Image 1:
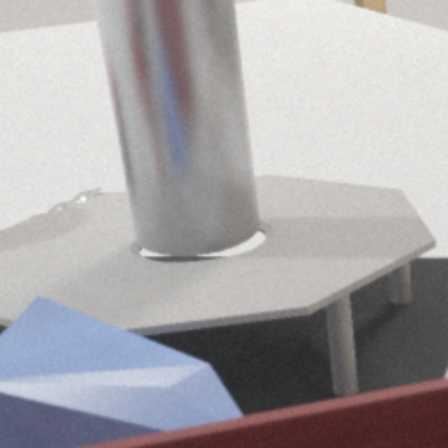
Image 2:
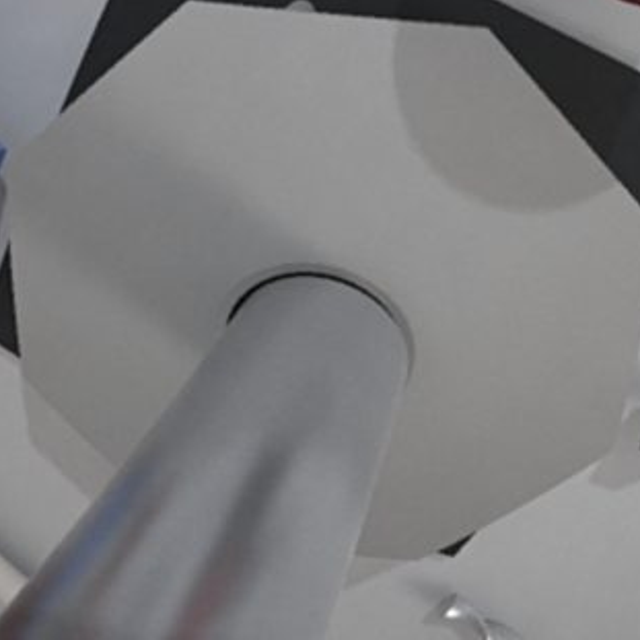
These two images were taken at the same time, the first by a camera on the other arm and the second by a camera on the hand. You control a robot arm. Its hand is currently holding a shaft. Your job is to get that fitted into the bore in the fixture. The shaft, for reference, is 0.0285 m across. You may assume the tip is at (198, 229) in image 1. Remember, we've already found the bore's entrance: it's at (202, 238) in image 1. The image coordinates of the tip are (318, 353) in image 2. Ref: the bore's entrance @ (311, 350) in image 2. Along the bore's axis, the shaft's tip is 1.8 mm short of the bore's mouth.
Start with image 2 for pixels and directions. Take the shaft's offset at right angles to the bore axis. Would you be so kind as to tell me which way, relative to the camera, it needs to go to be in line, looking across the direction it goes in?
Away from the camera
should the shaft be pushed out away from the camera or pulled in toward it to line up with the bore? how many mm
pushed out away from the camera, 0.9 mm
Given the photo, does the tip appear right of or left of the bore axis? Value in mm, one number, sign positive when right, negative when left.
1.1
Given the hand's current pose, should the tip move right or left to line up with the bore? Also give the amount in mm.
left, 1.1 mm
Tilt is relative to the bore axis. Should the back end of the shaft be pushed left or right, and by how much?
Right, 7°
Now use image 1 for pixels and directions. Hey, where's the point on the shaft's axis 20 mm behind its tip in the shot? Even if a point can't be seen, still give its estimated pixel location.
(185, 144)
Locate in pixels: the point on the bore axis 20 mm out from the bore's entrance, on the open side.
(189, 150)
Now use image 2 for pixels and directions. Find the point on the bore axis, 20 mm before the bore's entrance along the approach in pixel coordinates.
(292, 423)
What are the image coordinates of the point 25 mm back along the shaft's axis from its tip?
(271, 447)
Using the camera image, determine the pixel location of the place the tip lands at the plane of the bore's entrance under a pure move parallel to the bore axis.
(319, 347)
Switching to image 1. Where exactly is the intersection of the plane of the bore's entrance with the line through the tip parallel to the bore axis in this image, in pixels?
(199, 237)
